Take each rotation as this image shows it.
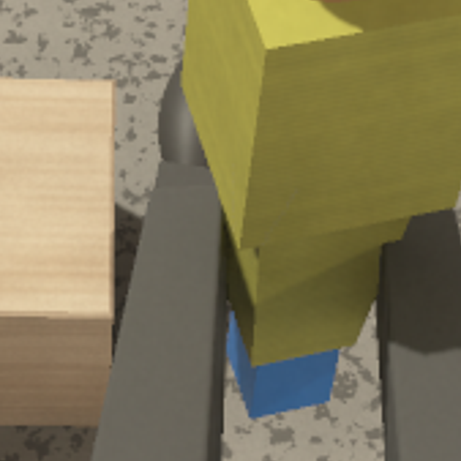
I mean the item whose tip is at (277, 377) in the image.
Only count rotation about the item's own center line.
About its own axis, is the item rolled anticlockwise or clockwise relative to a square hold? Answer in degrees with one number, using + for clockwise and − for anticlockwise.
-17
